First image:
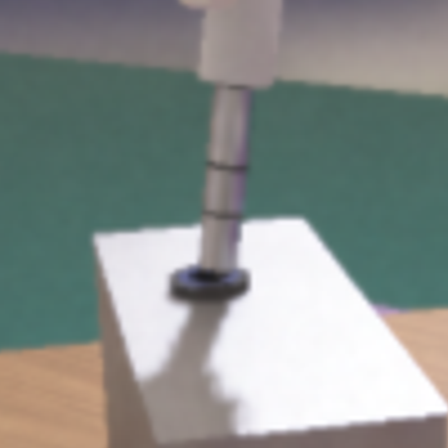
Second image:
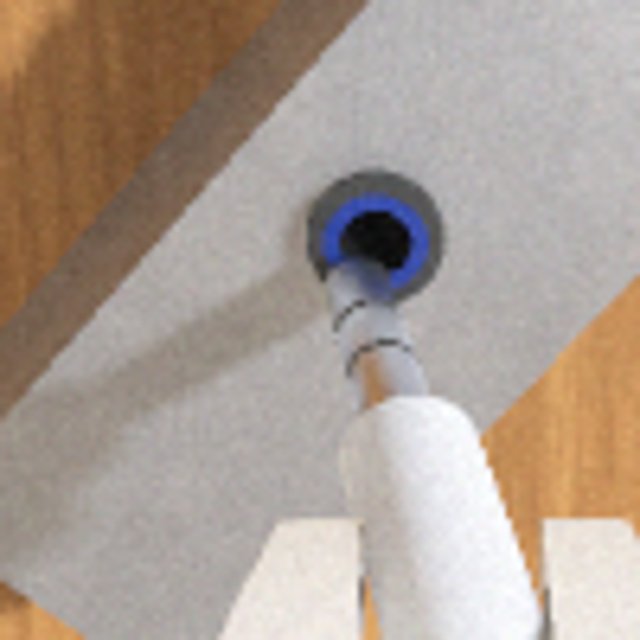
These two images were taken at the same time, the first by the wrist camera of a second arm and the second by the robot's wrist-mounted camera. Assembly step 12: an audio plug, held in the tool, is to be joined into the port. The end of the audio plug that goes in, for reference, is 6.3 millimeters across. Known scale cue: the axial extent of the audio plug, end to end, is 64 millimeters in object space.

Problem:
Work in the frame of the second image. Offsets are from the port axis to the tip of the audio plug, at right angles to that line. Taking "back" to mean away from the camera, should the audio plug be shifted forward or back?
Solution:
forward
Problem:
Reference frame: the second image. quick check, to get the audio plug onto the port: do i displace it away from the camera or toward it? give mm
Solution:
toward the camera, 3.4 mm
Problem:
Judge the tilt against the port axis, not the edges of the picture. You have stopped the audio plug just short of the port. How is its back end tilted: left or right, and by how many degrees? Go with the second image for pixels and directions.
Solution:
Right, 9°
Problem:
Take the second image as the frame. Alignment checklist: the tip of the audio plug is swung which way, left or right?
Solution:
left
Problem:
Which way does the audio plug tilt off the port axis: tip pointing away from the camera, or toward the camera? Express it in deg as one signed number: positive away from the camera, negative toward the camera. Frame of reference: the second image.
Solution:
-3
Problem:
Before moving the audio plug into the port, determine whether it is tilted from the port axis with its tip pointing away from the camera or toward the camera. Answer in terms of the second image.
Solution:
Toward
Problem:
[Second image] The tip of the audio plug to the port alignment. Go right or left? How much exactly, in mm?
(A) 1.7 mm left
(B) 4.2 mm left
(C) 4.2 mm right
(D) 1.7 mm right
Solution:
D
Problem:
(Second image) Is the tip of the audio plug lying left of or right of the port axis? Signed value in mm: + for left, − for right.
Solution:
1.7
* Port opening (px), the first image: [209, 275]
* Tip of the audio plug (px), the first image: [217, 271]
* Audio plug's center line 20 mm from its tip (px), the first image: [229, 145]
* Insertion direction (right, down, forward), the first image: [0.02, 0.96, 0.28]
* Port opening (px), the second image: [375, 243]
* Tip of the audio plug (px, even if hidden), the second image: [357, 283]
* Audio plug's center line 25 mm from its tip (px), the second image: [399, 422]
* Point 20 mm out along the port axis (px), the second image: [374, 338]
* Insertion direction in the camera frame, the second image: [-0.04, -0.27, 0.96]
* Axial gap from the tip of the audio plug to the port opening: 1.8 mm
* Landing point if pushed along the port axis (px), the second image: [357, 275]
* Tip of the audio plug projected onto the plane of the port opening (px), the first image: [217, 282]
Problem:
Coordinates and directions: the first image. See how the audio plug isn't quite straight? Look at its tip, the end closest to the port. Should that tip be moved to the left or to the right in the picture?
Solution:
Right
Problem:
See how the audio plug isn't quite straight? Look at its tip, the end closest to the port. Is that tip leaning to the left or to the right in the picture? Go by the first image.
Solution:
Left
